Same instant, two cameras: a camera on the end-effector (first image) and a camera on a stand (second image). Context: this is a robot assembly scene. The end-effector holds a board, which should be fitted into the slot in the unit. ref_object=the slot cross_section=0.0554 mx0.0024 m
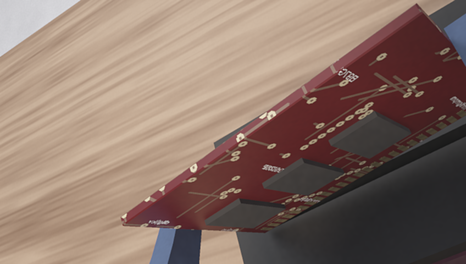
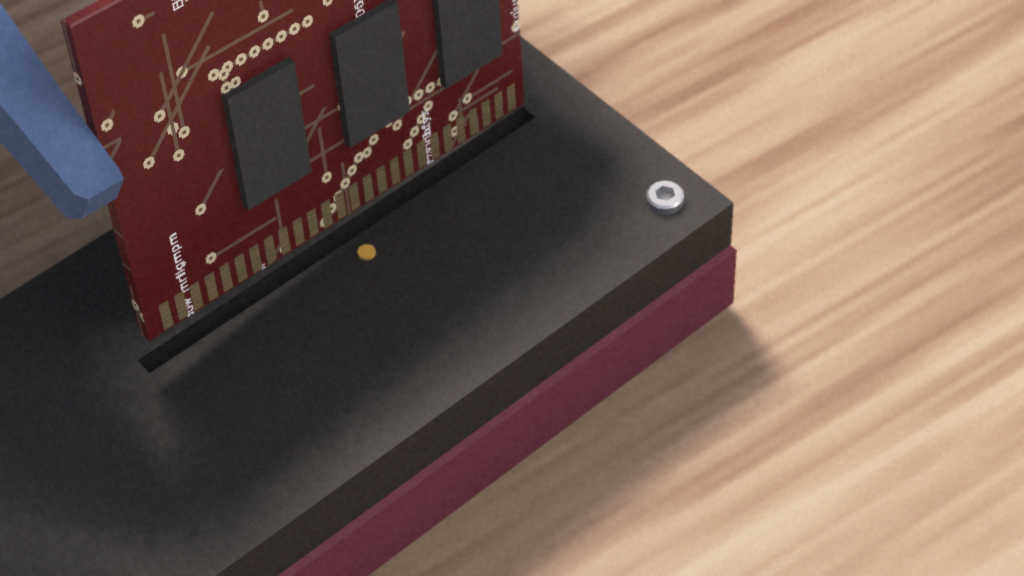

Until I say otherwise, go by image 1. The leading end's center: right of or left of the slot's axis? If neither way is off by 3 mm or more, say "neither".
neither

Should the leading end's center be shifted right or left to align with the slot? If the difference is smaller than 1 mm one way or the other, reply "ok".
ok

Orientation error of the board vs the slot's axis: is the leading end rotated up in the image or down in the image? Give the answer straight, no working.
Up

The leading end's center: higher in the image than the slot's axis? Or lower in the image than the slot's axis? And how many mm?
Higher, 0.1 mm
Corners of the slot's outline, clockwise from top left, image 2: [137, 360], [522, 106], [535, 117], [149, 373]

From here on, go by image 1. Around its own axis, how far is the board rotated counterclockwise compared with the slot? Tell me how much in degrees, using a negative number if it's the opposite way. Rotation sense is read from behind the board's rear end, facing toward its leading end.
3
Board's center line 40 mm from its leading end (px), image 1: [250, 134]
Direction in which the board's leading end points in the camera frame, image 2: [0.05, 0.72, 0.69]
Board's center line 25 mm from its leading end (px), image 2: [316, 33]
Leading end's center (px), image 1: [367, 169]
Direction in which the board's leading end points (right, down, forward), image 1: [0.61, 0.18, 0.77]
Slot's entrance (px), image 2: [345, 233]
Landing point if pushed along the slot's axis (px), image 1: [373, 173]
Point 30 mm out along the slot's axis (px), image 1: [305, 128]
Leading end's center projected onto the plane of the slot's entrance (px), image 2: [346, 233]

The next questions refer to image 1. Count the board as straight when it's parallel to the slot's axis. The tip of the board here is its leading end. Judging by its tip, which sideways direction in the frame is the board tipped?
Right
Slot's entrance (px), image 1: [374, 173]
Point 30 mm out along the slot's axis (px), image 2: [312, 43]
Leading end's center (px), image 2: [343, 213]

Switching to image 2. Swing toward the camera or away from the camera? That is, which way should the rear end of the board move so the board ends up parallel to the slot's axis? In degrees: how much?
Toward, 7°

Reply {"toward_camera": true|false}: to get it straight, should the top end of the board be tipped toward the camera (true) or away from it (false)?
{"toward_camera": true}
